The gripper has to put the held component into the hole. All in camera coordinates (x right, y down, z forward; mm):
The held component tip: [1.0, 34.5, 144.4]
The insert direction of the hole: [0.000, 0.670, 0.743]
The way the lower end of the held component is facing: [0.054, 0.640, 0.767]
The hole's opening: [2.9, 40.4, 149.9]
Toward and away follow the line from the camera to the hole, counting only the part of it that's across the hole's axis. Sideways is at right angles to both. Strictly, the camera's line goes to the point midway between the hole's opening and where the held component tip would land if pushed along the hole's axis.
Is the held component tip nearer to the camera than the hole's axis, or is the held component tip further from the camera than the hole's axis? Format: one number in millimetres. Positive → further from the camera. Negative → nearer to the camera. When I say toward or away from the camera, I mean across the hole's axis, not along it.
0.7
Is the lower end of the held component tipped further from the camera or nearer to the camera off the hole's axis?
Further
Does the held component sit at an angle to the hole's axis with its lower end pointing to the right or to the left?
Right
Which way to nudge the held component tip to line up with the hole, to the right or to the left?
Right
